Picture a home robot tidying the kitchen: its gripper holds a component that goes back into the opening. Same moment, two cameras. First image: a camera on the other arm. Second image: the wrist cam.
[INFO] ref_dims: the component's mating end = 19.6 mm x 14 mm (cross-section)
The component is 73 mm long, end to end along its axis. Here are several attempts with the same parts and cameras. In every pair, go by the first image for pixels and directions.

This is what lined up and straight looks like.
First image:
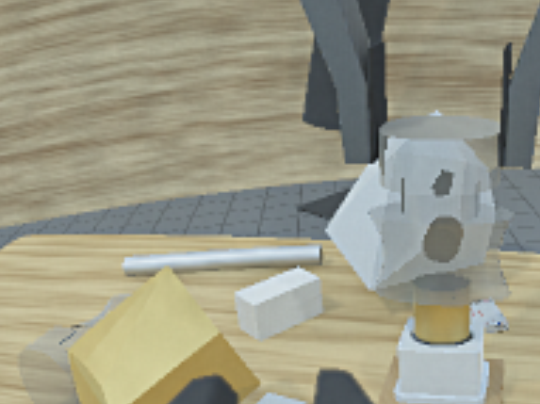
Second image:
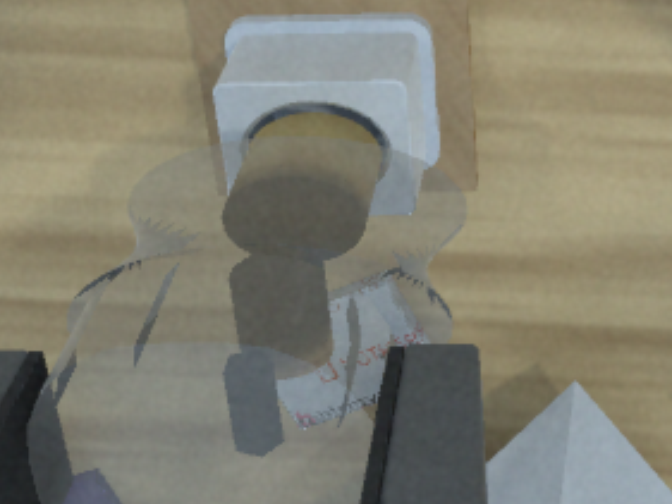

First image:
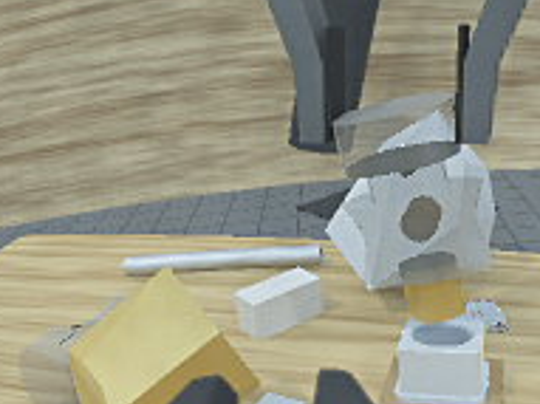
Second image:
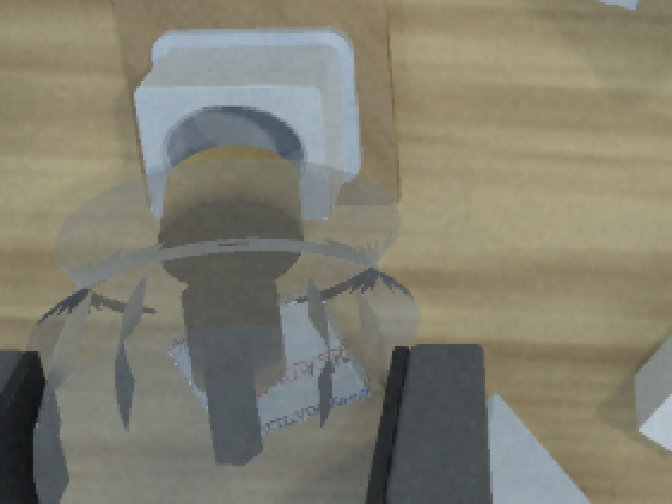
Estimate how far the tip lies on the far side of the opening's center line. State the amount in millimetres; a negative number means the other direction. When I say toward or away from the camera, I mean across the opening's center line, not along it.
1.9

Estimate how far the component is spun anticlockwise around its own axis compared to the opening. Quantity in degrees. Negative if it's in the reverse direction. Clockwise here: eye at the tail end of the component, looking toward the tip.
0

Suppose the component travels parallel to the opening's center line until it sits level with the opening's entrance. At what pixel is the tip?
(439, 331)

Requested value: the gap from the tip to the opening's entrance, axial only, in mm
7.2 mm

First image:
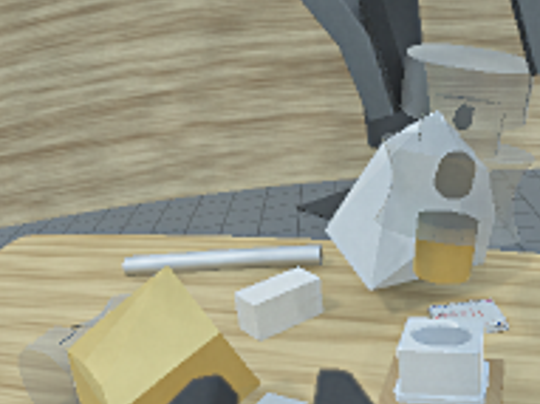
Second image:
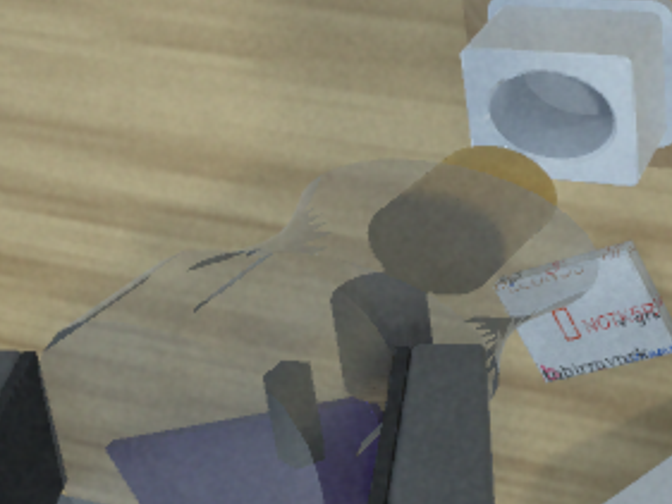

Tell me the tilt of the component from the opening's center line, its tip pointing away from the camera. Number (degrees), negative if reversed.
5

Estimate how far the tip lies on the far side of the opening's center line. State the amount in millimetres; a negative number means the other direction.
0.0

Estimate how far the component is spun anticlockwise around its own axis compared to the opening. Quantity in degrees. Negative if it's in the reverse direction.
1

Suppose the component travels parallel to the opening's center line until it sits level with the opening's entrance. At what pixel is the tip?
(442, 334)

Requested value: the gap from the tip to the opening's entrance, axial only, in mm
23.2 mm

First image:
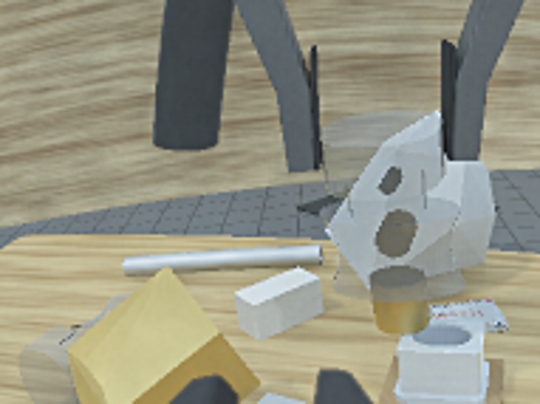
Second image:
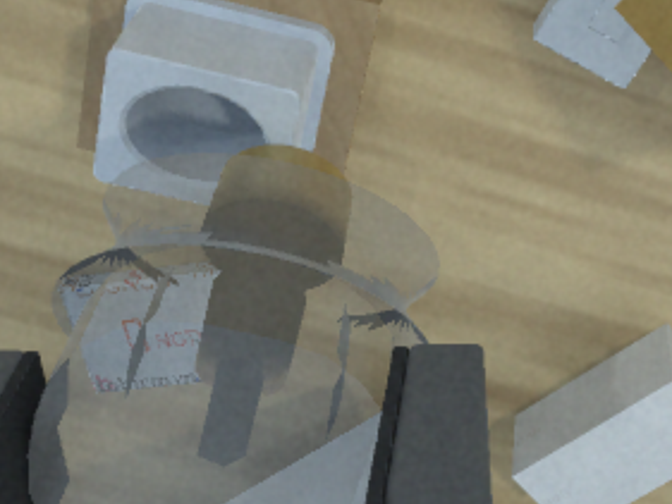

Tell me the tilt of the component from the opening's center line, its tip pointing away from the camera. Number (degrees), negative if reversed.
5

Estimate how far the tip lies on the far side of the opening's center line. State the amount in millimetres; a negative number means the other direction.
6.5

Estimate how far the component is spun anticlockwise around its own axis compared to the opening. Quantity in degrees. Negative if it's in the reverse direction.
-2

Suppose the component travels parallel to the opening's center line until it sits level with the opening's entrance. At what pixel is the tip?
(402, 326)

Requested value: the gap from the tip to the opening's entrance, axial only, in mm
0.9 mm

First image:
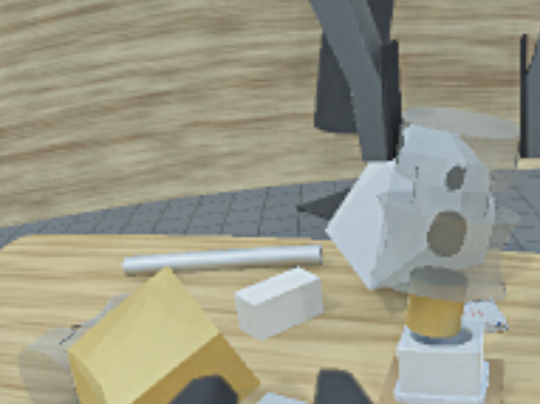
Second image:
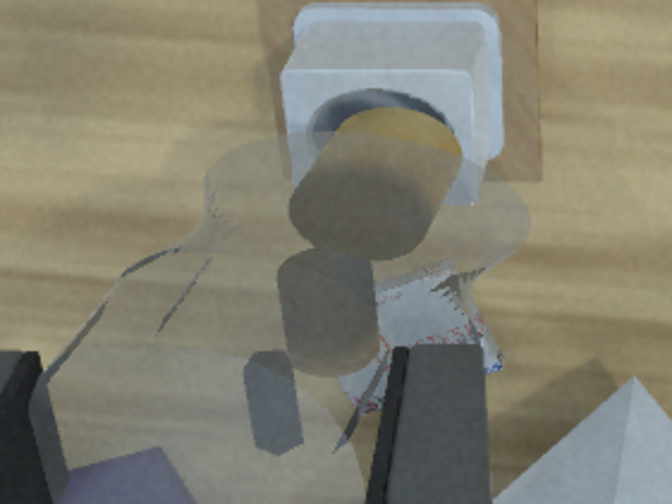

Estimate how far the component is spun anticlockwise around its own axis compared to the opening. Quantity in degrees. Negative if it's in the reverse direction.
0

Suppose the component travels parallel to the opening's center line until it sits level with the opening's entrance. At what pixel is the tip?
(432, 333)

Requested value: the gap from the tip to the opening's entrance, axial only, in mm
2.5 mm
